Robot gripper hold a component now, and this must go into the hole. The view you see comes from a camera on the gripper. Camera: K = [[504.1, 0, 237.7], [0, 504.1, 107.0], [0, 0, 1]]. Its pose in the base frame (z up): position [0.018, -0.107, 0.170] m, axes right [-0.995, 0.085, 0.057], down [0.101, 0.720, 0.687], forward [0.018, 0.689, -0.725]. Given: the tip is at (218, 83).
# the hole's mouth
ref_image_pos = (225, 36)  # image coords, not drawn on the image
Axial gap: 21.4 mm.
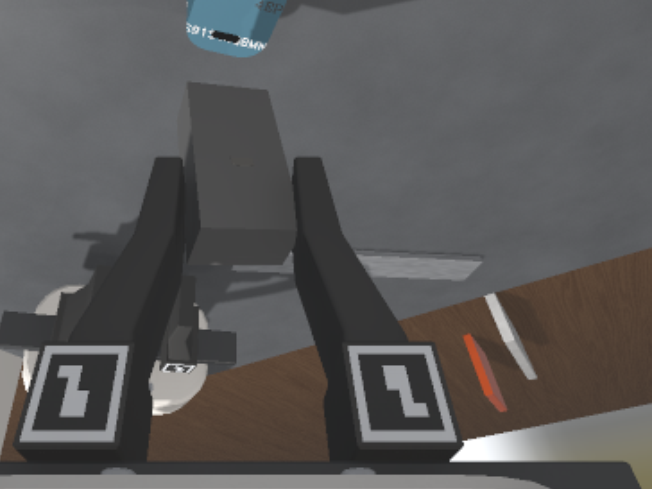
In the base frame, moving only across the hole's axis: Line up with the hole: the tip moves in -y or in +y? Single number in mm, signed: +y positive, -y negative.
-3.6

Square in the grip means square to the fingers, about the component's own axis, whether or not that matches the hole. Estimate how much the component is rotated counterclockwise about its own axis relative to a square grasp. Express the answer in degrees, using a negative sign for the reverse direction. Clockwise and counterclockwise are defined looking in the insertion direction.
-15

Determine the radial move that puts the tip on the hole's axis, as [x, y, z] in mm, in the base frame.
[-3.8, -3.6, 0.0]

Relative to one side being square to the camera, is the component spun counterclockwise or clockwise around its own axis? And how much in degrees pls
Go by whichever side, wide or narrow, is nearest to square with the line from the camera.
clockwise, 20°

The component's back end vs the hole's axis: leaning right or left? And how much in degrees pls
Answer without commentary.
right, 5°

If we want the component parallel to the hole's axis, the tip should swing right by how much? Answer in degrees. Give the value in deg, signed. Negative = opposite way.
5

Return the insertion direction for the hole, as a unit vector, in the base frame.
[0.00, 0.00, -1.00]

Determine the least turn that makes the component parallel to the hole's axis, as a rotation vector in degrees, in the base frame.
[2, 4, 0]

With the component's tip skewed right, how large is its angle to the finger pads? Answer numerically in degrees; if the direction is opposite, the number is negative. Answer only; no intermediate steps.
-8

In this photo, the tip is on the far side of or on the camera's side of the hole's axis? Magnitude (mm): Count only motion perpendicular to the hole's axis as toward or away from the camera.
far side, 3.8 mm

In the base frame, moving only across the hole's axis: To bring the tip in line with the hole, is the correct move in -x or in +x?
-x

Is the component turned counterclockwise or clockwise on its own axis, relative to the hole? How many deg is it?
counterclockwise, 4°

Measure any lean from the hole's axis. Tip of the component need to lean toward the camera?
No
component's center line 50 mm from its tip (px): (238, 208)
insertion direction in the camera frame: [-0.06, -0.69, 0.72]
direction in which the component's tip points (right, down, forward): [-0.14, -0.70, 0.70]
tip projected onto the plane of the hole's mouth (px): (216, 45)
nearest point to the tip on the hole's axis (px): (228, 74)
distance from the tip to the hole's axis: 5.2 mm
